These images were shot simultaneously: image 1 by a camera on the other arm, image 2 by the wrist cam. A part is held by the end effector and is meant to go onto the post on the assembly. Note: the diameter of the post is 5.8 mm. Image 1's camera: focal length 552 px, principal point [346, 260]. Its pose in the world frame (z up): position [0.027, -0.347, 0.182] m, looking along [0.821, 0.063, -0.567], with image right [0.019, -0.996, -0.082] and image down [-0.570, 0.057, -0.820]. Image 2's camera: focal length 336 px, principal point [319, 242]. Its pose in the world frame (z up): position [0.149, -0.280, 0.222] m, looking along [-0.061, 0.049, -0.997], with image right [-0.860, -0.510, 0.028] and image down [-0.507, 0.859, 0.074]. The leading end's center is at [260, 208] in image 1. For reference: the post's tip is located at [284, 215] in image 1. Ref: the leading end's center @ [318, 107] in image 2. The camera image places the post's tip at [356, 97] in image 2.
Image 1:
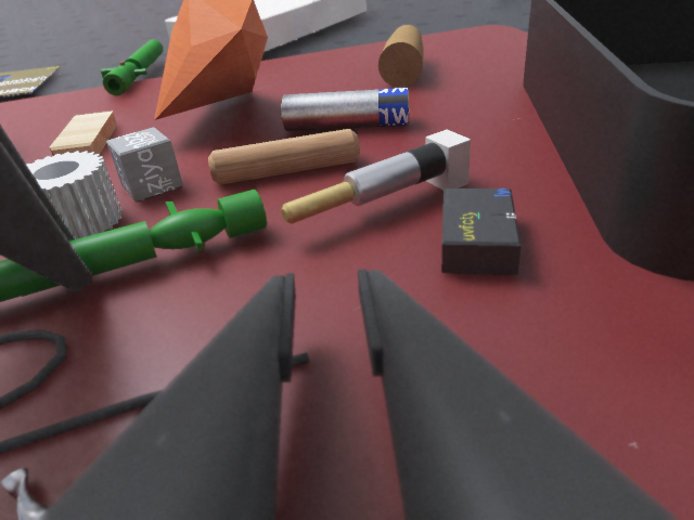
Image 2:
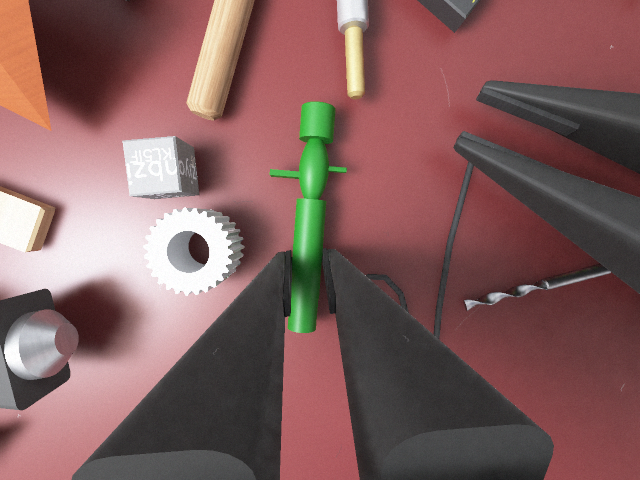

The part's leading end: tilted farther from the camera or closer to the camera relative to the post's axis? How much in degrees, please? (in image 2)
Farther, 1°

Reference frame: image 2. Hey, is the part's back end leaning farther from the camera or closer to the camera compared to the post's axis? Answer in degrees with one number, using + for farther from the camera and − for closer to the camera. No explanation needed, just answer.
-1

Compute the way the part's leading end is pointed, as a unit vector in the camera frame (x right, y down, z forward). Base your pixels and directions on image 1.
[0.90, -0.30, 0.31]

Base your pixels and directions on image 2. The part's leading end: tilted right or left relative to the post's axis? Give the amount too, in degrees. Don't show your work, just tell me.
Right, 7°

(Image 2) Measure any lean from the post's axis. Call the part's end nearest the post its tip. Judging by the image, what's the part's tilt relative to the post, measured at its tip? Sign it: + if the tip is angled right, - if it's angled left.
7°

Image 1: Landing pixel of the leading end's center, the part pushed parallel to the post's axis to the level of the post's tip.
[266, 206]

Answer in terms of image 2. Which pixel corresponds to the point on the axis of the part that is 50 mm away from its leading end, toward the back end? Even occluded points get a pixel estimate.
[307, 255]

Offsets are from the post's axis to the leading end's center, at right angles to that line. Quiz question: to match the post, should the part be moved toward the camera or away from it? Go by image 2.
Toward it

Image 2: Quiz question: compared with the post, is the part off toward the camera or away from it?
Away from it

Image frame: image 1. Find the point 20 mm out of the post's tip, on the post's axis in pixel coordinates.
[215, 241]

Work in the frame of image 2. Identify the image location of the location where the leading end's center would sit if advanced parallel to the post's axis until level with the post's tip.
[318, 101]

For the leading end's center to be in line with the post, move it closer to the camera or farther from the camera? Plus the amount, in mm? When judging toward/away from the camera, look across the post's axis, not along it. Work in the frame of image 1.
Closer, 12.1 mm

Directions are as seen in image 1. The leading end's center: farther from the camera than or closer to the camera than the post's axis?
Farther
